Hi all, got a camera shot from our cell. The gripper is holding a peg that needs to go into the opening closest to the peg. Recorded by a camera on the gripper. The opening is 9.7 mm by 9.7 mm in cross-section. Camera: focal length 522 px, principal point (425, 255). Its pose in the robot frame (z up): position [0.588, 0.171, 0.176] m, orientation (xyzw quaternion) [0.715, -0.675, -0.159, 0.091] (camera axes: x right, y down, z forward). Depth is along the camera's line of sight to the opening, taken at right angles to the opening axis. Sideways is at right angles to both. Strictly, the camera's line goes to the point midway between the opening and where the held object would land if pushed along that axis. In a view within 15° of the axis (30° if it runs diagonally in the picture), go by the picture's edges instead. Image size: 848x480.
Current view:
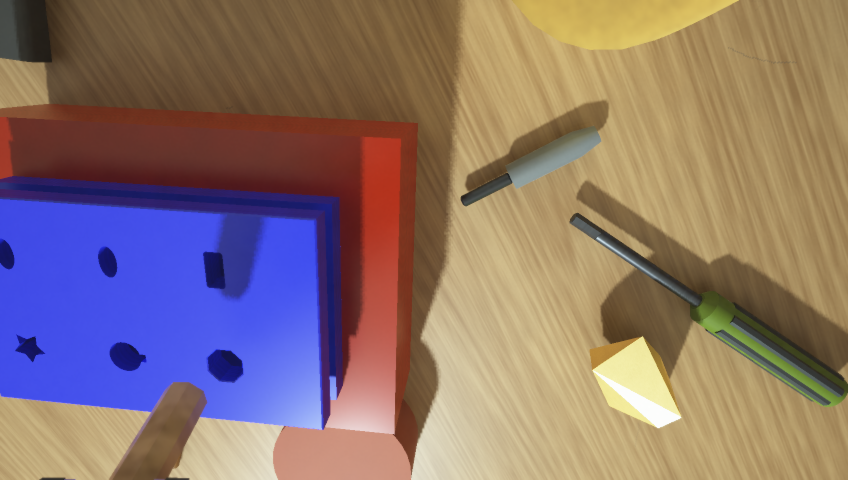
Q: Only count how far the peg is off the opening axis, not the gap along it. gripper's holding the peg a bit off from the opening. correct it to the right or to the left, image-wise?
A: to the right

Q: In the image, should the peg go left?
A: No

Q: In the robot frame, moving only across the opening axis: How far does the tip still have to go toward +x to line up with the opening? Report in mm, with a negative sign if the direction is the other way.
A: -3

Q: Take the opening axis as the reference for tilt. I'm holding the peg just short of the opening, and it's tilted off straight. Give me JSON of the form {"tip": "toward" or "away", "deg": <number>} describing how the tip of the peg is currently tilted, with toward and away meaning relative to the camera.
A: {"tip": "toward", "deg": 7}

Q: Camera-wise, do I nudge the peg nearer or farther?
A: farther

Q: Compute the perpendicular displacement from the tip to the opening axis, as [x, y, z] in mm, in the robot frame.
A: [-2.7, -0.8, 0.0]

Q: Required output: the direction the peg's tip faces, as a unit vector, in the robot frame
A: [0.20, 0.06, -0.98]

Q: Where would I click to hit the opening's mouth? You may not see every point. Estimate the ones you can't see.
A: (224, 366)

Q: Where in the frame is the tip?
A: (186, 396)

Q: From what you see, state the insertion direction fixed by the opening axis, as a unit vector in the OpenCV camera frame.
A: [0.10, -0.34, 0.93]

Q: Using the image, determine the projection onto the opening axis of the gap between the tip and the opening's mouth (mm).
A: 17 mm

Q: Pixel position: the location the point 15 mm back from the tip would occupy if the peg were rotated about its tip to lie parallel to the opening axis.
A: (148, 438)

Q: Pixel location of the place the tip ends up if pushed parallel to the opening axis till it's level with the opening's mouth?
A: (221, 357)

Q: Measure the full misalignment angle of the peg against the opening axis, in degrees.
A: 12 deg
